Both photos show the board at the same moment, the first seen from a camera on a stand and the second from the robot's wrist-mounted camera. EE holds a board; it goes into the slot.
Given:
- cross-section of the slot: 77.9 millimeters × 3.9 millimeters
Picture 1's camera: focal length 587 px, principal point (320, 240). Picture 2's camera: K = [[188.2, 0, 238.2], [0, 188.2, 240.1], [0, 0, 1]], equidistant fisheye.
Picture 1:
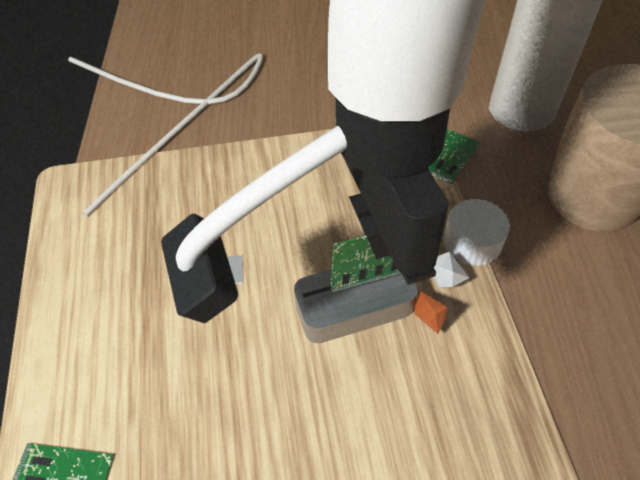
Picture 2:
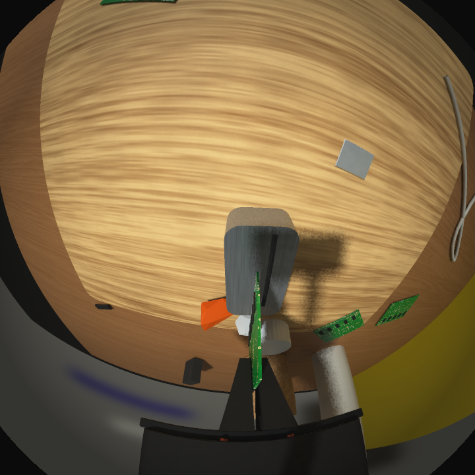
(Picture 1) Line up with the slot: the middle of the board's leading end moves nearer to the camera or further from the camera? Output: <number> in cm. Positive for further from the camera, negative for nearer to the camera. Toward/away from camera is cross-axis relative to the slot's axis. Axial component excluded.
0.17
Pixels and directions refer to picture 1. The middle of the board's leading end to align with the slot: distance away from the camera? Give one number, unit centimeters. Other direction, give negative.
0.17
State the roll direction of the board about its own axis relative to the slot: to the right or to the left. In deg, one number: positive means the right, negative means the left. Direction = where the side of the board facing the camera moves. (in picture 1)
0
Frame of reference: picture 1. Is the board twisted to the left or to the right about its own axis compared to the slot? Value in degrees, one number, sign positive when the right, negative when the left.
0
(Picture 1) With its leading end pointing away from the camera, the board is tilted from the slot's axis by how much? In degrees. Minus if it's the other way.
1
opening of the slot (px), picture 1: (346, 283)
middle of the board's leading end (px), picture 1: (373, 280)
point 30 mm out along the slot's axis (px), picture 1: (347, 263)
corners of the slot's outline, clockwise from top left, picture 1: (302, 293), (388, 269), (390, 272), (303, 297)
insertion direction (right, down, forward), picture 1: [0.02, 0.58, 0.81]
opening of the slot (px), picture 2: (268, 277)
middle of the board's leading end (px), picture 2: (253, 304)
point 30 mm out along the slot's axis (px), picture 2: (272, 309)
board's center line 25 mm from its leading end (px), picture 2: (253, 332)
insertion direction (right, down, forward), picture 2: [0.02, -0.57, 0.82]
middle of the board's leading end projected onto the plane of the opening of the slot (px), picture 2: (252, 293)
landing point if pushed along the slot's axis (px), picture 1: (373, 287)
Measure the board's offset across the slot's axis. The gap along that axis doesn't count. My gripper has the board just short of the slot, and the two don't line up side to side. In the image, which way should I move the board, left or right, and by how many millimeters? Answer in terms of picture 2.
Right, 13.7 mm
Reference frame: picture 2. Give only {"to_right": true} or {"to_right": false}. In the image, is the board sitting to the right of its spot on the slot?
{"to_right": false}
